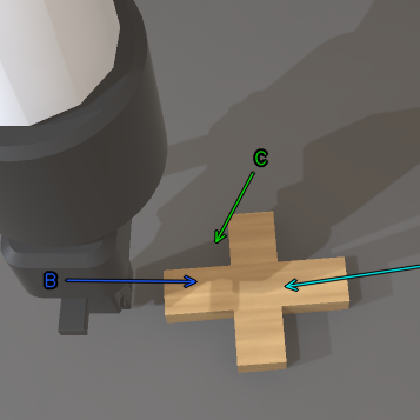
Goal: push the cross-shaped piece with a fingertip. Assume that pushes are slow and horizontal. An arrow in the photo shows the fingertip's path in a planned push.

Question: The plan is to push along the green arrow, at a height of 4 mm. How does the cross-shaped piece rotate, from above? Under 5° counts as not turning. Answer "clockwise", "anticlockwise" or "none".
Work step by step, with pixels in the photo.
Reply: The push goes from (252, 173) to (216, 241).
In the photo, it goes mostly down.
The center of mass is at (256, 289).
The push's line passes left of the center of mass.
Pushing down, left of the center of mass, turns it counterclockwise.
Answer: anticlockwise
